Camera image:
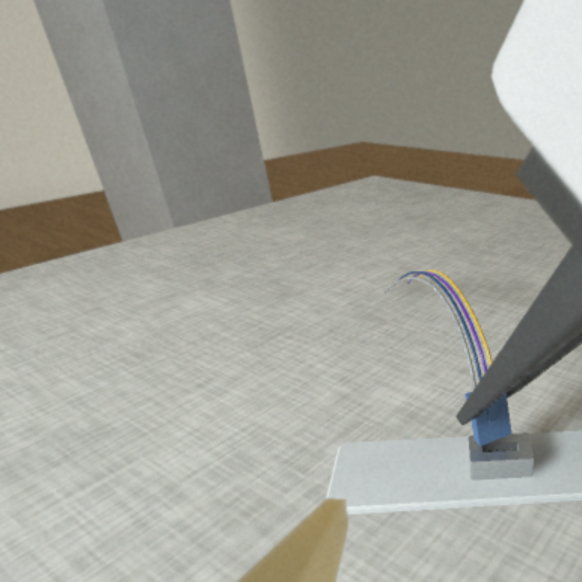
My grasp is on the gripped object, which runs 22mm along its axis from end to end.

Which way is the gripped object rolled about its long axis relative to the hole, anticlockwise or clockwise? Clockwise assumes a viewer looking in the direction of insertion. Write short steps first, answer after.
Across its leading end, its midline runs from [477, 443] to [508, 431]
Matched to the hole, that would run from [475, 440] to [511, 434]
So it's rolled about 22° anticlockwise
So: anticlockwise
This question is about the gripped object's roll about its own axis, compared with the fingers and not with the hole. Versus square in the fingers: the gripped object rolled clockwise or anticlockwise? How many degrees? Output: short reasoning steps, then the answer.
Across its leading end, its midline runs from [477, 443] to [508, 431]
Square in the fingers, that would run from [480, 446] to [505, 429]
So it's rolled about 19° clockwise
So: clockwise, 19 degrees
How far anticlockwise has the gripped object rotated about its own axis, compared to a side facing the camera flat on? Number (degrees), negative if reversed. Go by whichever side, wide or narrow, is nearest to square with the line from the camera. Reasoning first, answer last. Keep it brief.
Across its leading end, its midline runs from [477, 443] to [508, 431]
Square to the camera, that would run from [475, 440] to [511, 434]
So it's rolled about 23° anticlockwise
So: 23
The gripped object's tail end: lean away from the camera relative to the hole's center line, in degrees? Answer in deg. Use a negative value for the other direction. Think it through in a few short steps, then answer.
If it were straight, the gripped object would be seen about 51° from end-on
It's seen about 57° from end-on
Its tail end leans 57 - 51 = 6° further from the camera, so its leading end points nearer to the camera
So: 6
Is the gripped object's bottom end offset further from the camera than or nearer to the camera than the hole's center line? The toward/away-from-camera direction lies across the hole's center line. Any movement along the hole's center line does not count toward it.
further
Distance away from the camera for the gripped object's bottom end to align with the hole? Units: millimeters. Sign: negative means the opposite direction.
-2.9
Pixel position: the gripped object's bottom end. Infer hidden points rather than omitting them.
[493, 437]
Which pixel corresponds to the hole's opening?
[500, 446]
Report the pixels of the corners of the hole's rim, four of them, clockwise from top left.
[481, 443], [517, 441], [519, 450], [482, 452]
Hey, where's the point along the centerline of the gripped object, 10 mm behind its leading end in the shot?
[490, 417]
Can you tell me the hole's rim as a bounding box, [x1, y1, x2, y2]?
[481, 441, 519, 452]
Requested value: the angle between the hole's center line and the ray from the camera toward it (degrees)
50 degrees
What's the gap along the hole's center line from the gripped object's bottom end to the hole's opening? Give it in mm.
2.5 mm
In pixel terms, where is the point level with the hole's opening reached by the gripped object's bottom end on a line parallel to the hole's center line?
[493, 442]
